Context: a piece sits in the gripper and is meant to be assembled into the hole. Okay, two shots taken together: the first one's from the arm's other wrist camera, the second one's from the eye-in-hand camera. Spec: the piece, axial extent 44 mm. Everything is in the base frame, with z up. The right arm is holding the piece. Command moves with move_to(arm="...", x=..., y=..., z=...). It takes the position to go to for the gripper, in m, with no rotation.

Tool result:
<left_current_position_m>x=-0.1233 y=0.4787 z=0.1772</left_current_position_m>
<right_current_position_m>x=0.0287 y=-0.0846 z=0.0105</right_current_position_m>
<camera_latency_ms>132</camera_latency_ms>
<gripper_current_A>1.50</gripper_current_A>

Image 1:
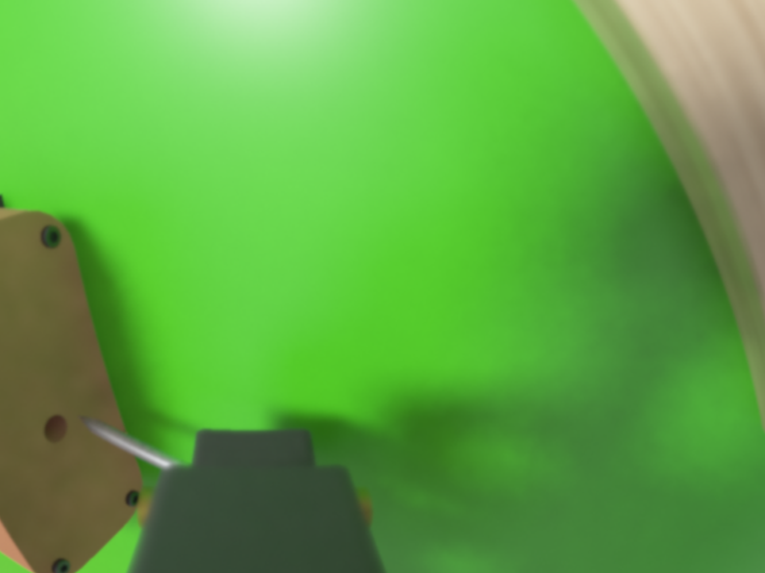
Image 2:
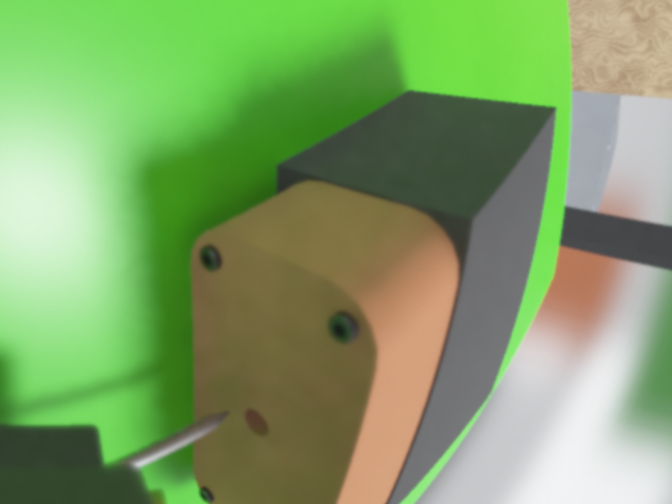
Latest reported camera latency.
132 ms

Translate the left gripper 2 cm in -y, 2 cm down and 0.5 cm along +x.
move_to(arm="left", x=-0.1183, y=0.4587, z=0.1572)
